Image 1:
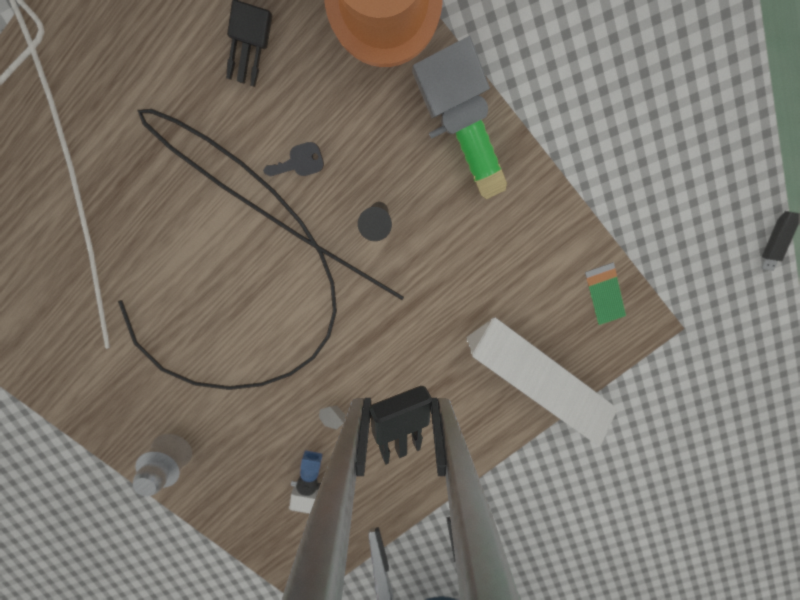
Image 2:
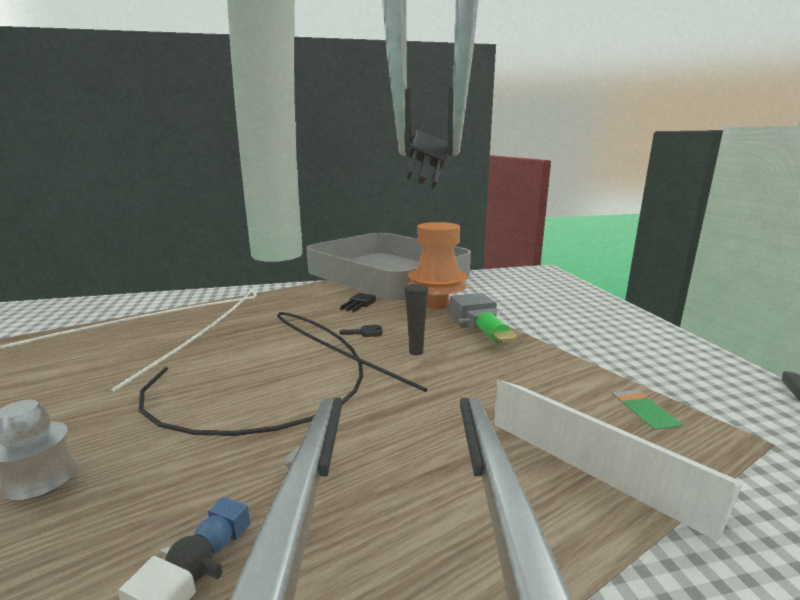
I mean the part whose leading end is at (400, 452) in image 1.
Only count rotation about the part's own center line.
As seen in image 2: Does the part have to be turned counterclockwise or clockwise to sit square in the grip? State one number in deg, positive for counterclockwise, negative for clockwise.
+24

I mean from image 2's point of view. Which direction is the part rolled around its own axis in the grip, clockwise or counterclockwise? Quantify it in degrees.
Clockwise, 24°

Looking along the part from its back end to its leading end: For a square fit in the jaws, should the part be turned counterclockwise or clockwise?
Clockwise

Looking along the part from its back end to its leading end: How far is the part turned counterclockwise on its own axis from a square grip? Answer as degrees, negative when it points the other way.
+24
